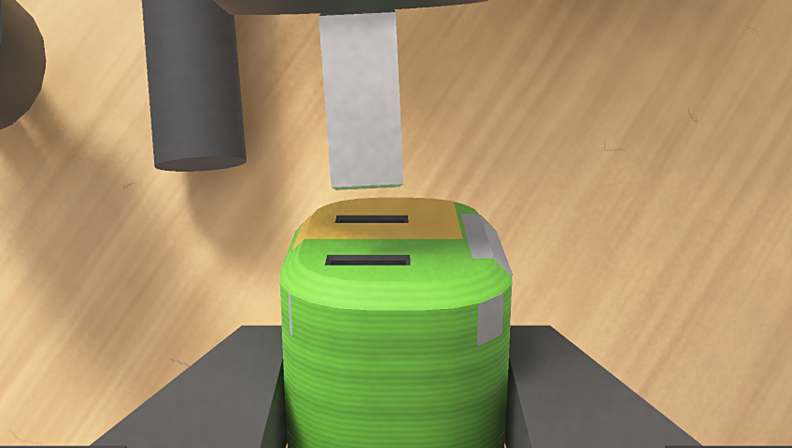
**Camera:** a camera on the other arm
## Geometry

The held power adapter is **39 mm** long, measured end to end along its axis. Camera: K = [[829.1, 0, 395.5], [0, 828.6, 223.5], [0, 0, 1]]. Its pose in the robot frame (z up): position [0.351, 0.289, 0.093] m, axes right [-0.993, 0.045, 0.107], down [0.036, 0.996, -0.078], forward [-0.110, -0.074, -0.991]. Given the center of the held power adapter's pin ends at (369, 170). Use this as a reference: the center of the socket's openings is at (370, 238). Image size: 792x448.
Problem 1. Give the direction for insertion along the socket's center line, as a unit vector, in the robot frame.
[0.00, 0.93, -0.37]

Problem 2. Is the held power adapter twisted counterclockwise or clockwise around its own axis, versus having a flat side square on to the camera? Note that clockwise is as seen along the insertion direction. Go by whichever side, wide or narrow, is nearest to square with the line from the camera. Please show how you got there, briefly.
Across its tip, its midline runs from (336, 172) to (402, 169)
Square to the camera, that would run from (336, 172) to (402, 168)
So it's rolled about 2° clockwise
=> Clockwise

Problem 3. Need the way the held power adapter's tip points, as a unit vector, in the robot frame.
[-0.05, 0.93, -0.36]

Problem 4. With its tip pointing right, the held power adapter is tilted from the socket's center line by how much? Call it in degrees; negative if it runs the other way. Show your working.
Tip at (369, 170)
10 mm back along its center line: (363, 64)
If it were straight, that would be at (368, 64)
The difference has a component of 5.3 px left
At about 10.93 px/mm, that's 5.3 / 10.93 = 0.5 mm
Its rear end leans asin(0.5 / 10) = 3° that way, so its tip points right
=> 3

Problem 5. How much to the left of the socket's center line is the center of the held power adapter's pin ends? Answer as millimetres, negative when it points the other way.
0.0

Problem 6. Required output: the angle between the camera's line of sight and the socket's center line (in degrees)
72°

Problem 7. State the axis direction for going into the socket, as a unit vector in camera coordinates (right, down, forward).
[0.00, 0.96, 0.30]

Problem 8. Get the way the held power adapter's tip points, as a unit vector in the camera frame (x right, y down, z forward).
[0.05, 0.95, 0.29]

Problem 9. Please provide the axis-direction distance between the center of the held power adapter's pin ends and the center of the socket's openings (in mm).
6.6 mm

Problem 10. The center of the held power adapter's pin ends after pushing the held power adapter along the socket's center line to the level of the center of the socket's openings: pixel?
(370, 237)
